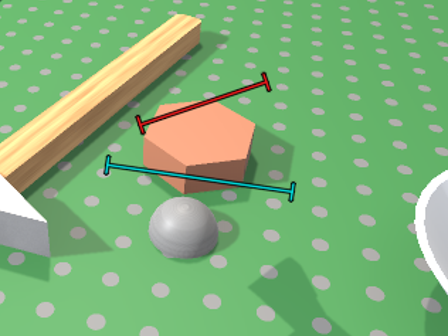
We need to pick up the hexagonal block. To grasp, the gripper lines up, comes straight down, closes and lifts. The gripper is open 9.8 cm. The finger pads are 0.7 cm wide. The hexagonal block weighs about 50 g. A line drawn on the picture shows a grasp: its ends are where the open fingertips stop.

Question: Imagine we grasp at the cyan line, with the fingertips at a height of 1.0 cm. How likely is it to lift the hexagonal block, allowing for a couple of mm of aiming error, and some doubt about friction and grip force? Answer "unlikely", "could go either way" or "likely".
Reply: unlikely
